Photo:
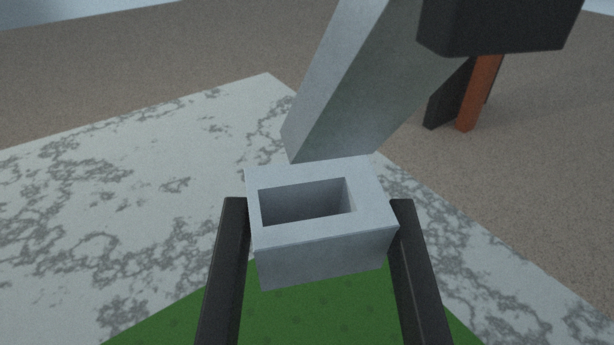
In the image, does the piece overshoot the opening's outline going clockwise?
No.
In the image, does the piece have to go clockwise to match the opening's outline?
Yes.
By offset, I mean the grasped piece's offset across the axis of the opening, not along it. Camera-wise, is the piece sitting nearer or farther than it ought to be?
farther
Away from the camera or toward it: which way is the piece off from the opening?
away
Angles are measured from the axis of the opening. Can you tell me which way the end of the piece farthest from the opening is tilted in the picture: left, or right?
Right
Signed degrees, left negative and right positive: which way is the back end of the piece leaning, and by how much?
+18°
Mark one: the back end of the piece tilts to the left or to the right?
right
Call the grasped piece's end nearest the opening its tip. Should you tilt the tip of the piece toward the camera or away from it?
toward
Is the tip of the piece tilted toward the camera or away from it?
away
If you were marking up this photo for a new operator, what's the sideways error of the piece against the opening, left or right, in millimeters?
Right, 6.0 mm
